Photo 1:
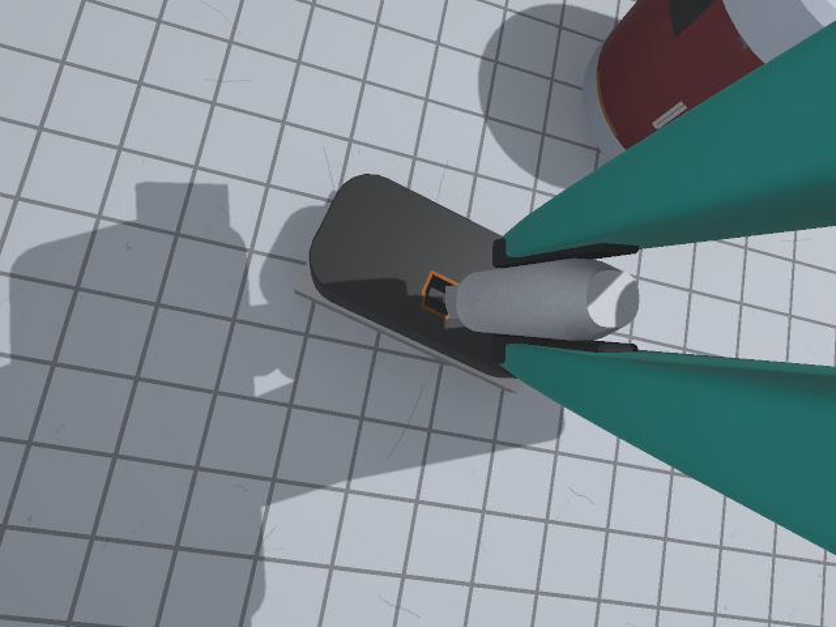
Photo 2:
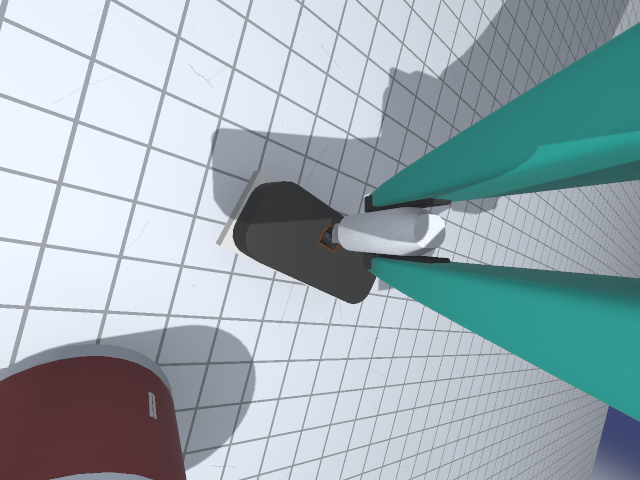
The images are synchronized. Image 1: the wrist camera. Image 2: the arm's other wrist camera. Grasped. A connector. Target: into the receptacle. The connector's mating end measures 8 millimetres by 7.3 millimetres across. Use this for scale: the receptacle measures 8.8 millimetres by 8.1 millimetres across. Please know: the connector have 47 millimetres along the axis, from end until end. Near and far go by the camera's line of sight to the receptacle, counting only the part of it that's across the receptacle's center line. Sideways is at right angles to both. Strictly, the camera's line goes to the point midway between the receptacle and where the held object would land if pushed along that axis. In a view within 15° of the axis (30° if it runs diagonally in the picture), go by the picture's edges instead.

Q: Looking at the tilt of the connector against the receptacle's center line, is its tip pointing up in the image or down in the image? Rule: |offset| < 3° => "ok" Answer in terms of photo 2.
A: down

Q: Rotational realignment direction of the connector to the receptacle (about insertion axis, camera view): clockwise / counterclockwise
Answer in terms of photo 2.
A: clockwise

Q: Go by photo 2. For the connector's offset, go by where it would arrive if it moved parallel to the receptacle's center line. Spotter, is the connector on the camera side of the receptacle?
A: Yes

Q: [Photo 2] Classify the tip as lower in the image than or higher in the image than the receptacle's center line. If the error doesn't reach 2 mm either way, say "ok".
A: higher

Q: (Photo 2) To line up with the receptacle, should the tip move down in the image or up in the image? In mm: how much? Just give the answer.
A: down, 2.6 mm

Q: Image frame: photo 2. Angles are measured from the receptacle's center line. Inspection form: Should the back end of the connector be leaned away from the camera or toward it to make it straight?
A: The back end should be leaned 12° away from the camera.

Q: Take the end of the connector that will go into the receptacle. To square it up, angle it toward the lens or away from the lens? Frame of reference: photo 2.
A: Toward the lens
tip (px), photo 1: (460, 302)
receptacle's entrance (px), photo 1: (442, 296)
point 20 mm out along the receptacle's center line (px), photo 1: (464, 281)
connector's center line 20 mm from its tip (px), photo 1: (508, 301)
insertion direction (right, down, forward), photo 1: [-0.19, 0.12, 0.98]
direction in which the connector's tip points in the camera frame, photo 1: [-0.37, -0.01, 0.93]
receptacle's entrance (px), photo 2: (331, 237)
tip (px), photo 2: (341, 233)
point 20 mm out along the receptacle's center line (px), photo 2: (363, 245)
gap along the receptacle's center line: 9.2 mm
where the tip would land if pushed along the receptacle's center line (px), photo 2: (327, 230)
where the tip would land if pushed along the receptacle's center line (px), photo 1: (450, 307)

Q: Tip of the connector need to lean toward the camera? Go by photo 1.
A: No

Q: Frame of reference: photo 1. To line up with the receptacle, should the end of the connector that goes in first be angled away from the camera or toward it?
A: away
